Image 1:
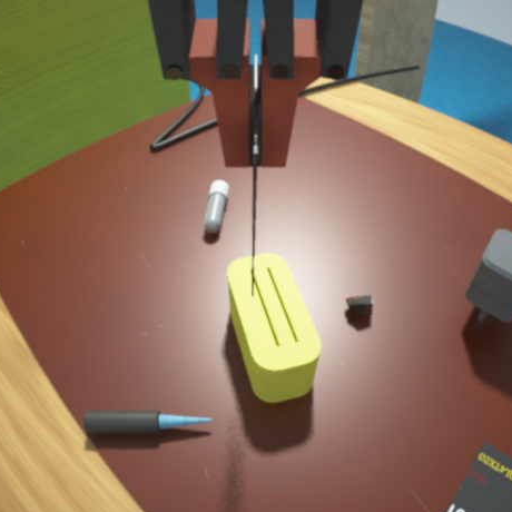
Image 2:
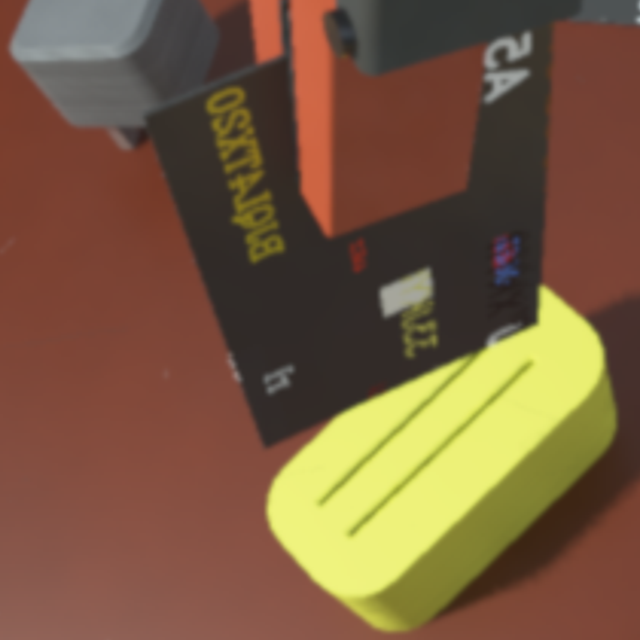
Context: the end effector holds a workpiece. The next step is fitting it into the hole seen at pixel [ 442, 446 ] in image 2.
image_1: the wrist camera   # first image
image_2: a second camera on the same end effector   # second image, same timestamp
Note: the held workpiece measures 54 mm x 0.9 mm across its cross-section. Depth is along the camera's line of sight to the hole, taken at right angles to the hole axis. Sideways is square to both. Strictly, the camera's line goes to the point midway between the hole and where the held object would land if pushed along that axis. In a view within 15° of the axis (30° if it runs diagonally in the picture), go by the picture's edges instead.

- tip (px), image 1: (252, 245)
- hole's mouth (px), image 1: (264, 305)
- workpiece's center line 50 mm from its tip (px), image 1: (254, 172)
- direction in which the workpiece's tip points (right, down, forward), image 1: [-0.02, 0.52, 0.85]
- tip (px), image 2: (403, 384)
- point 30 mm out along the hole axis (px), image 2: (408, 392)
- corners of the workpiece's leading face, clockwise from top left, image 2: (269, 443), (530, 324), (532, 328), (271, 447)
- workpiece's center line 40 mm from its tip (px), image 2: (386, 251)
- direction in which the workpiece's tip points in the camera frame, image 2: [0.09, 0.41, 0.91]
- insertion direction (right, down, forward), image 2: [0.27, 0.31, 0.91]
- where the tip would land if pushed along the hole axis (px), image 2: (455, 468)
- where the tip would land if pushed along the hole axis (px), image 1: (253, 306)
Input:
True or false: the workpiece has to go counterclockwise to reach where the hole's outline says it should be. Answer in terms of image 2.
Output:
True.
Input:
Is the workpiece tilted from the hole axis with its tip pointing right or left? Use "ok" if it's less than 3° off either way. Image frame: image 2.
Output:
left
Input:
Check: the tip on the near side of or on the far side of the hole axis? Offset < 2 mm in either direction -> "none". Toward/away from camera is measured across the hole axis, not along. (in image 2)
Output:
near side
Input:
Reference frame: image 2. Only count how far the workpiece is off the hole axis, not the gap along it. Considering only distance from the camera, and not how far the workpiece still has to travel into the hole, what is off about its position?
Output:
It is too close to the camera
